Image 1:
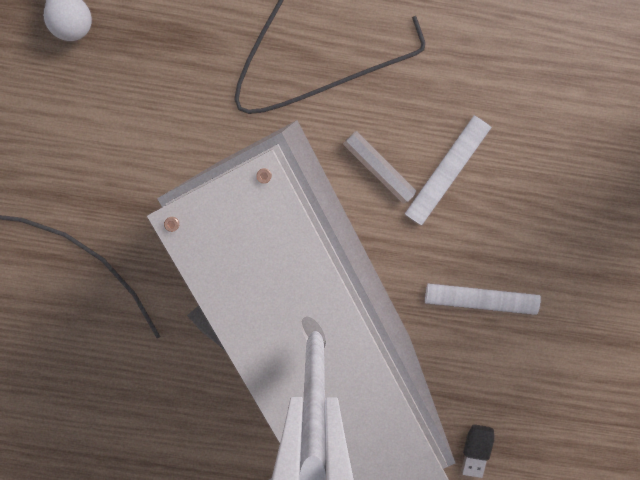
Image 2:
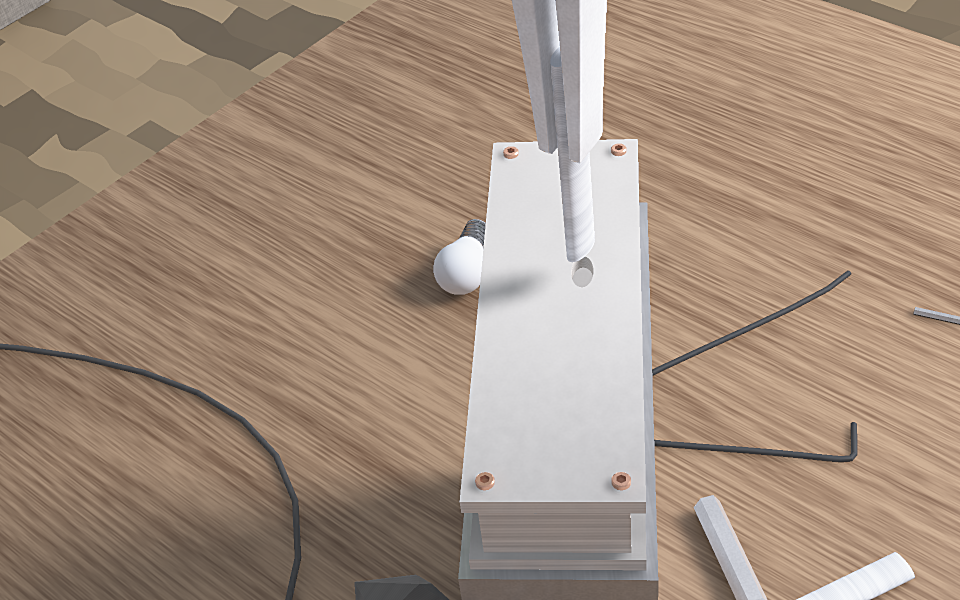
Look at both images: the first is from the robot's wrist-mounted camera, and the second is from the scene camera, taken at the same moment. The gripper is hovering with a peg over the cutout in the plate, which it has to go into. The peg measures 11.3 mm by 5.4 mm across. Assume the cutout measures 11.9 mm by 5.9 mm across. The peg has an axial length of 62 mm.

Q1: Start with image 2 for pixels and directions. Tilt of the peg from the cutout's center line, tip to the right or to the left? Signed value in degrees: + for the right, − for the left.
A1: 1.0

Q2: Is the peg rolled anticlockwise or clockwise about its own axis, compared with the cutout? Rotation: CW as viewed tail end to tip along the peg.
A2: Clockwise

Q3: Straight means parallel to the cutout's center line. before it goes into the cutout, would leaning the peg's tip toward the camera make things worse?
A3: no

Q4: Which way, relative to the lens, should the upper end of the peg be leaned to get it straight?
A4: Away from the lens

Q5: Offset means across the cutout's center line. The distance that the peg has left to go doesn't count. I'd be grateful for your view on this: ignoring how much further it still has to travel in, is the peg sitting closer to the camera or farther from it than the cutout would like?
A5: closer

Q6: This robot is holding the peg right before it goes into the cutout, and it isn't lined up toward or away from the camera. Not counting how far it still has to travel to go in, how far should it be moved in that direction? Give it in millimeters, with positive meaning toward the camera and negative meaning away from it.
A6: -1.3 mm
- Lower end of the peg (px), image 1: (315, 349)
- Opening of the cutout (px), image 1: (313, 333)
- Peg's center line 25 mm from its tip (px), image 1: (314, 390)
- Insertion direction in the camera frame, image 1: [0.01, -0.22, 0.98]
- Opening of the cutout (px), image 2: (582, 271)
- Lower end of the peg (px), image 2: (580, 247)
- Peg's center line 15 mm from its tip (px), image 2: (577, 205)
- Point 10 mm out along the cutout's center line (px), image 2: (580, 243)
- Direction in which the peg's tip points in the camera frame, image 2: [0.10, 0.68, 0.73]
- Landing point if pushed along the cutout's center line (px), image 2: (582, 275)
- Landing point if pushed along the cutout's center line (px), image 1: (315, 337)

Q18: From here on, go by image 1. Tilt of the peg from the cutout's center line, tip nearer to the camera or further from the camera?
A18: Nearer

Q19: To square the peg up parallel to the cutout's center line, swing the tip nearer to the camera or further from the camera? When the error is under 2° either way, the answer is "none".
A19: Further
